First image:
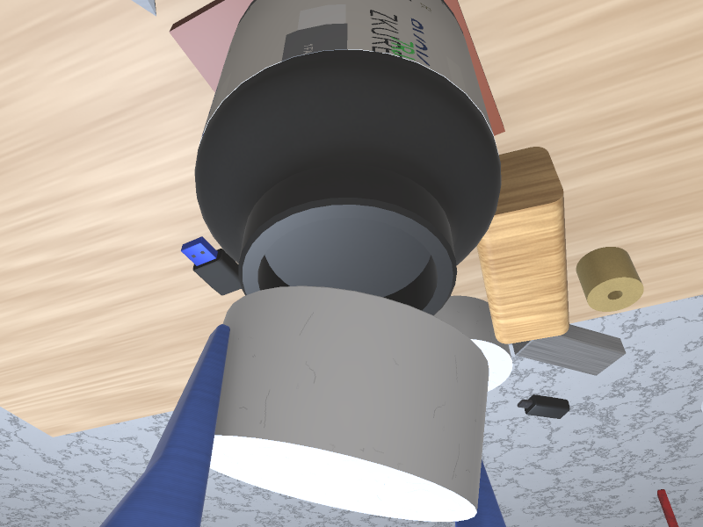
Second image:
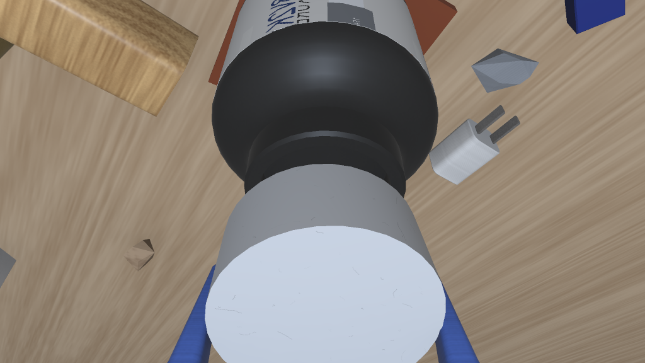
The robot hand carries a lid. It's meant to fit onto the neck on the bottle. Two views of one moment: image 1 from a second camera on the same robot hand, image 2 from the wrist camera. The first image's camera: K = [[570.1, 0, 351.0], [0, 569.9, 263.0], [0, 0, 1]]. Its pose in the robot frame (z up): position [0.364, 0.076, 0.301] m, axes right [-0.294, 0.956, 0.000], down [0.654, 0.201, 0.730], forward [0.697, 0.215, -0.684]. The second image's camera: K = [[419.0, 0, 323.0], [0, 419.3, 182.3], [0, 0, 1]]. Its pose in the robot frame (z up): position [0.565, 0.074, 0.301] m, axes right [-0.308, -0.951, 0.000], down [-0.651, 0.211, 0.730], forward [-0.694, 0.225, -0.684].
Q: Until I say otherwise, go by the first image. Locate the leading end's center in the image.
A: (354, 352)
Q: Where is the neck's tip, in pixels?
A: (347, 283)
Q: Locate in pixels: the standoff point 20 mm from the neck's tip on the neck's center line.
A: (347, 351)
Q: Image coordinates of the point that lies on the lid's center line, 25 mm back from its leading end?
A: (329, 467)
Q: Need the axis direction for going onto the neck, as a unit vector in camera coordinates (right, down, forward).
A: [0.00, -0.73, 0.68]
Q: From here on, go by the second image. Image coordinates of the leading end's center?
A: (321, 248)
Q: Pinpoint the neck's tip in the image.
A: (325, 195)
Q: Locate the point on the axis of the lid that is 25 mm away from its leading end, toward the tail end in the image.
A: (326, 312)
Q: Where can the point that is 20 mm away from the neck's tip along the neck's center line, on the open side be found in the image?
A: (325, 245)
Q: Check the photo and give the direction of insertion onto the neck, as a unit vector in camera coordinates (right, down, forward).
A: [0.00, -0.73, 0.68]
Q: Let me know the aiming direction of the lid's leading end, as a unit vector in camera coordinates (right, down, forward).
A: [-0.05, -0.50, 0.86]
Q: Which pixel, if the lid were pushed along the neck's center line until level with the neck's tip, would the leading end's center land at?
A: (321, 197)
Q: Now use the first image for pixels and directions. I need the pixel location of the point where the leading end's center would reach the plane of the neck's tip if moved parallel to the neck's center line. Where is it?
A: (354, 283)
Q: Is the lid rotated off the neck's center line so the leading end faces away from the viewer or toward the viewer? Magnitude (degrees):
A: toward, 12°
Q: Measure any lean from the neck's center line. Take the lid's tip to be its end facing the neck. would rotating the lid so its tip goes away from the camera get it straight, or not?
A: yes
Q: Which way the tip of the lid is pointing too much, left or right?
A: It points too much to the right.
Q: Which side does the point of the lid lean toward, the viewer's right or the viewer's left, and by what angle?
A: The viewer's right, 12°
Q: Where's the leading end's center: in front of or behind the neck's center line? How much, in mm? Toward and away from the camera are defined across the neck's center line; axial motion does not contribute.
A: in front, 0.3 mm
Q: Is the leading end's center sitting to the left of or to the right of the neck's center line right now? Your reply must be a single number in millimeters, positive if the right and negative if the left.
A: 1.6
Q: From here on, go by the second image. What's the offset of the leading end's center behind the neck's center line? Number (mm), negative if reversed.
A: 1.2
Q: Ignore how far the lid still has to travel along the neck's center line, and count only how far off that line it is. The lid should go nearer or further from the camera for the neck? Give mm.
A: Nearer, 1.2 mm.
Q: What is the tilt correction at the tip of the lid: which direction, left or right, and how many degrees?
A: Right, 3°
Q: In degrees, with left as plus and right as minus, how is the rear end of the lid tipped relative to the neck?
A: -3°
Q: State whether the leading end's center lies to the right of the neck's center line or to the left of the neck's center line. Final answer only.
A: left
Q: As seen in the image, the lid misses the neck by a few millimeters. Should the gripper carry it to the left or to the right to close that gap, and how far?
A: To the right, 1.1 mm
